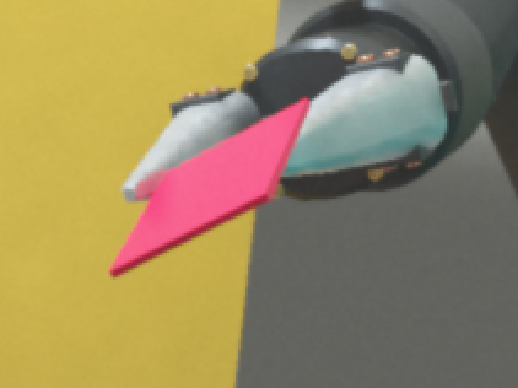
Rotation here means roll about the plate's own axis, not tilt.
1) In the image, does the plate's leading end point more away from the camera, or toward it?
Toward
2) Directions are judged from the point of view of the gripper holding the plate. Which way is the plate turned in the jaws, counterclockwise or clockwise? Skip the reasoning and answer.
Clockwise
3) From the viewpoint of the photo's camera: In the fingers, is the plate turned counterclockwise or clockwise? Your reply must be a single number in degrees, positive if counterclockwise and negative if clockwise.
15
